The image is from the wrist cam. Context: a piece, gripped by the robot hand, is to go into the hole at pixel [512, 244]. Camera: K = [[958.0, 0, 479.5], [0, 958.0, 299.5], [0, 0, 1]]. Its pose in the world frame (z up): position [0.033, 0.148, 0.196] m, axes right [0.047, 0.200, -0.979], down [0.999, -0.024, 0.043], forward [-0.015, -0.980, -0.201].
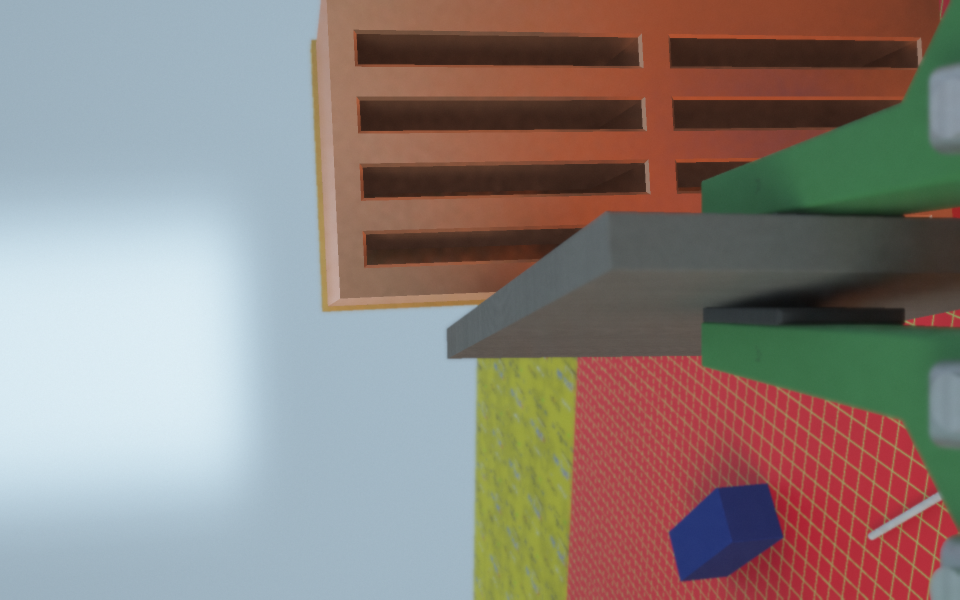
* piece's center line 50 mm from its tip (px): (693, 309)
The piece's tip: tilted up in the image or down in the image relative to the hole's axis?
down
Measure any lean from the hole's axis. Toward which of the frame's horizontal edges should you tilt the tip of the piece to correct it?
Toward the top edge
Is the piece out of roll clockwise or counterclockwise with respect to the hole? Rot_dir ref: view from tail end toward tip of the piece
clockwise
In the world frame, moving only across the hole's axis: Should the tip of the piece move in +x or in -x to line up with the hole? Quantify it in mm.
-x, 21.4 mm
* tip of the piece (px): (593, 342)
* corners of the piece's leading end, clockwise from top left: (446, 328), (730, 327), (732, 355), (447, 359)
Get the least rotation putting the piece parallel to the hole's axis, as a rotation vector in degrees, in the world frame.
[0, 0, -6]
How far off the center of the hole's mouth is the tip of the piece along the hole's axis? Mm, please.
Hard to tell from nearly end-on: probably 0 to 21 mm. A look from the side would help.
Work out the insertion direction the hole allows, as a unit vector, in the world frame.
[0.01, -1.00, 0.00]
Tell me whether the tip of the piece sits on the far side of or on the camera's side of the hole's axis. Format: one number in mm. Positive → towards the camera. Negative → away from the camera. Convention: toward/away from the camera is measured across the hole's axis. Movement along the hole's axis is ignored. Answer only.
-11.9
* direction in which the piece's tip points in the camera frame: [-0.19, 0.15, 0.97]
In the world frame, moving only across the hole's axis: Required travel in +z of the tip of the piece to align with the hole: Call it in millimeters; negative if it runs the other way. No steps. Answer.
14.2
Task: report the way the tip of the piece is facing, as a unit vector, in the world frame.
[0.12, -0.99, 0.00]
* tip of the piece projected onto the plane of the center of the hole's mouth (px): (581, 342)
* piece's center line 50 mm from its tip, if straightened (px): (695, 345)
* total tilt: 6°
